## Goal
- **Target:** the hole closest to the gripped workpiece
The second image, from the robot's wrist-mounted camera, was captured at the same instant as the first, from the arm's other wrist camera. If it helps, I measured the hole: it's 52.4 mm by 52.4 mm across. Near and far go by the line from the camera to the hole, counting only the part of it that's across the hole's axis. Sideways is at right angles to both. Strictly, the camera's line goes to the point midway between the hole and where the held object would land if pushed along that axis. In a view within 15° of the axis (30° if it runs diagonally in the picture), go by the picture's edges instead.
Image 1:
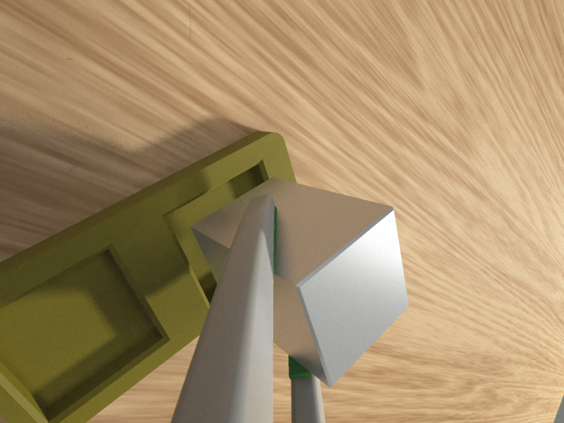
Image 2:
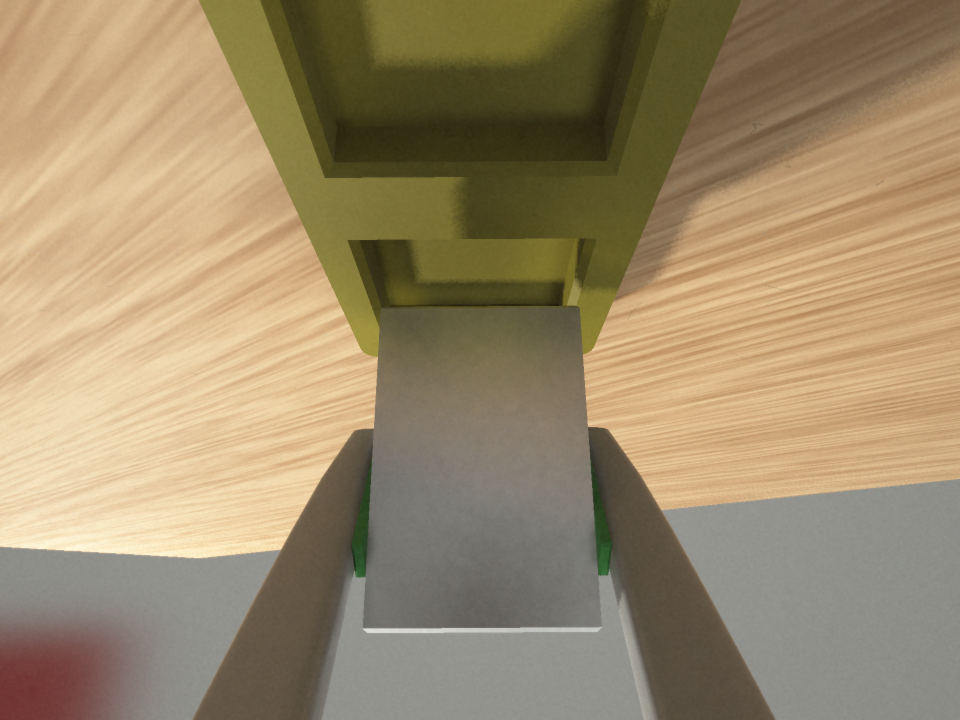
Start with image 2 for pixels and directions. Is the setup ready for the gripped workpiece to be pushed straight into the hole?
Yes. It's lined up and straight, so guide it straight in.
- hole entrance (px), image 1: (236, 234)
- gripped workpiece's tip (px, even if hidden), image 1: (248, 241)
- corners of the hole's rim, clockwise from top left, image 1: (167, 217), (260, 164), (288, 248), (211, 305)
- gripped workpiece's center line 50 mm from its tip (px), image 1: (324, 278)
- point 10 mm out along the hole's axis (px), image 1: (247, 240)
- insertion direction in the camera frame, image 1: [-0.62, -0.22, 0.76]
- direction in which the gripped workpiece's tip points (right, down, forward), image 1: [-0.62, -0.22, 0.76]
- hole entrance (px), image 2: (473, 296)
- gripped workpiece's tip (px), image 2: (480, 343)
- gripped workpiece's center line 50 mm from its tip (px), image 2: (481, 544)
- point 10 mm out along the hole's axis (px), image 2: (473, 330)
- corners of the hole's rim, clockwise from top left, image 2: (357, 244), (586, 243), (560, 334), (388, 336)
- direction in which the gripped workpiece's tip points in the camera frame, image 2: [-0.01, -0.93, 0.36]
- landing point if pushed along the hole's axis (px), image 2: (480, 294)
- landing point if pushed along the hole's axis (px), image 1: (233, 233)
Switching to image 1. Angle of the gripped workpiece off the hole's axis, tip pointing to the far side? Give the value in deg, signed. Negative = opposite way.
0
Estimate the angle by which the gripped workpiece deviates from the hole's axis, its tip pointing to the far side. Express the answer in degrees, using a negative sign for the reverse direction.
0
